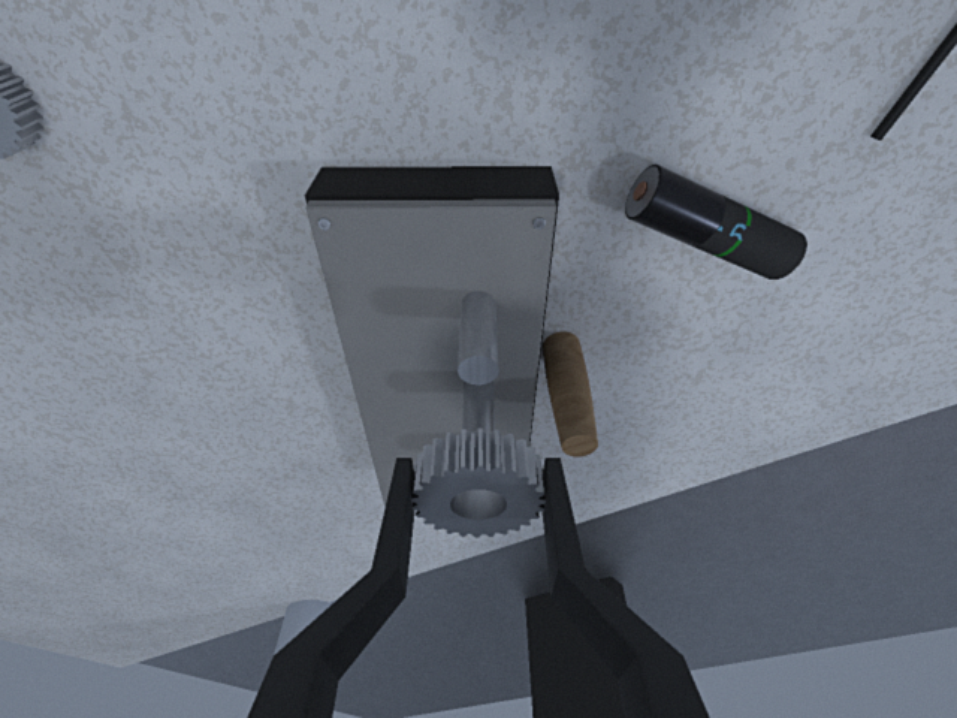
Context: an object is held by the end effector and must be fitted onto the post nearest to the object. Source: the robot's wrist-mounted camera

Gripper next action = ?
It's lined up and straight, so push it straight on.
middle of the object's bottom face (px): (478, 468)
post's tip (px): (478, 370)
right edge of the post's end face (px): (498, 370)
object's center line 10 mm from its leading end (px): (478, 500)
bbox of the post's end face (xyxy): [457, 356, 498, 384]
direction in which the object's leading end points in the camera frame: [0.00, -0.68, 0.73]
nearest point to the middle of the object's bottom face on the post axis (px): (478, 467)
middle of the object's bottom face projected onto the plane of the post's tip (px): (478, 371)
